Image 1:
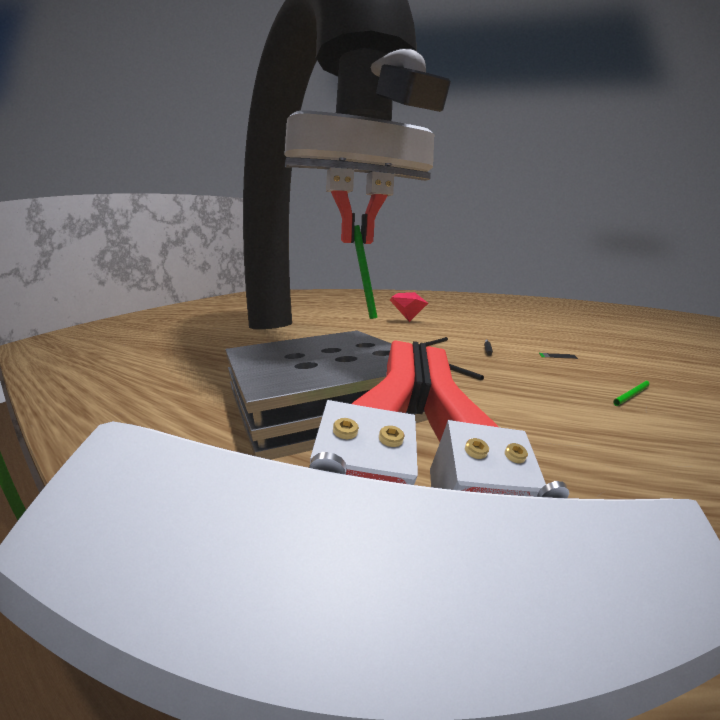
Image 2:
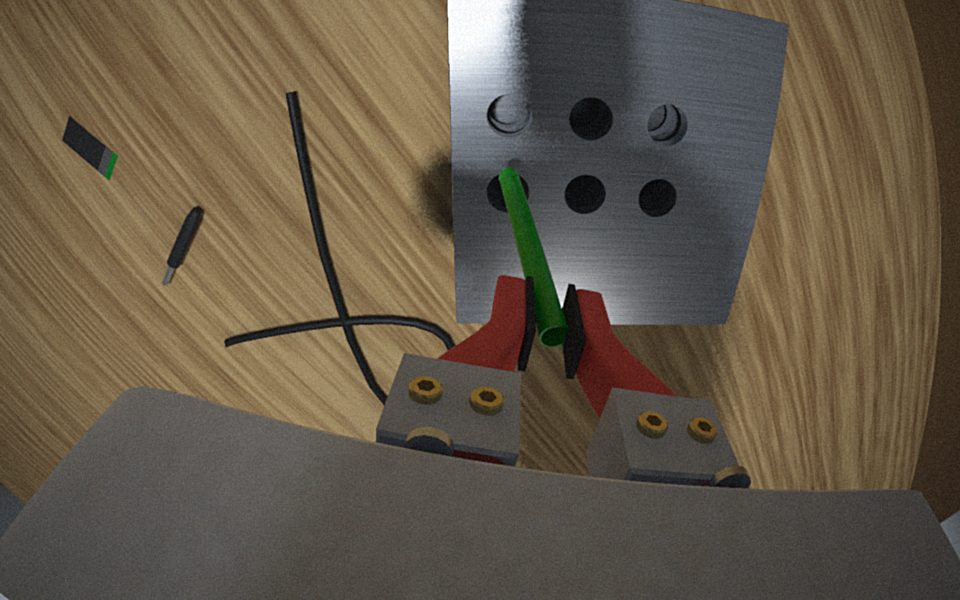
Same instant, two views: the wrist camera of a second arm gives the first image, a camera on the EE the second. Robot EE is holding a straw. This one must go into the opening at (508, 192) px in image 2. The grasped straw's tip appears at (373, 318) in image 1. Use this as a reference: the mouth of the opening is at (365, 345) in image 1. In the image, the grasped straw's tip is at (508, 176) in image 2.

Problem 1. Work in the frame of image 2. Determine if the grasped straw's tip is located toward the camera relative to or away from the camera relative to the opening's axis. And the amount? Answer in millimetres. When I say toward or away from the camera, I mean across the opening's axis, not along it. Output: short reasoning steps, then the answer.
Image 2: leading end at (508, 176), opening at (508, 192)
Image 1: leading end at (373, 318), opening at (365, 345)
Let g be the gap along the axis, d the offset away from image 2's camera, and s the offset to the right in image 2
s ≈ 0.8 mm
In image 2 it looks -5.2 mm out along the axis: 0.34 g + 0.94 d - 0.01 s = -5.2
In image 1 it looks 19.9 mm out along the axis: 0.97 g + 0.2 d - 0.12 s = 19.9
Solving: g = 23.5 mm, d = -14.0 mm
Answer: toward, 14.0 mm
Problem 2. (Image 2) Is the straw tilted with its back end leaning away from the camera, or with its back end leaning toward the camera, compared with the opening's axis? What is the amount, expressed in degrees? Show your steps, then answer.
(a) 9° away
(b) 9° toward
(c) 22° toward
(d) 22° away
Leading end at (508, 176)
50 mm back along its center line: (536, 272)
If it were straight, that would be at (516, 246)
The difference has a component of 30.2 px away from the camera
At about 3.89 px/mm, that's 30.2 / 3.89 = 7.8 mm
Its back end leans asin(7.8 / 50) = 9° that way, so its leading end points toward the camera
Answer: a
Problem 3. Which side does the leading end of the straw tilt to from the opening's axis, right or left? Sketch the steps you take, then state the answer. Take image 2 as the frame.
Leading end at (508, 176)
50 mm back along its center line: (536, 272)
If it were straight, that would be at (516, 246)
The difference has a component of 18.5 px right
At about 4.41 px/mm, that's 18.5 / 4.41 = 4.2 mm
Its back end leans asin(4.2 / 50) = 5° that way, so its leading end points left
Answer: left
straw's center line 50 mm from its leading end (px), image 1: (360, 252)
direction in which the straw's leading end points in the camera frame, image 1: [0.19, 0.96, 0.18]
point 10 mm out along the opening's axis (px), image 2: (508, 202)
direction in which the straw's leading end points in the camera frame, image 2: [-0.07, -0.66, 0.75]
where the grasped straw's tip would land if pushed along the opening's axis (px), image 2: (506, 156)
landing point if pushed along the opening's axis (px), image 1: (374, 348)
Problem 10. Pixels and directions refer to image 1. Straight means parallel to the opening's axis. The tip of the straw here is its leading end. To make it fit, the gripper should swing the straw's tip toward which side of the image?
Left
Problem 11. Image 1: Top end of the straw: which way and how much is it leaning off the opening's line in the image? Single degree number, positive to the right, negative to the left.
-9°
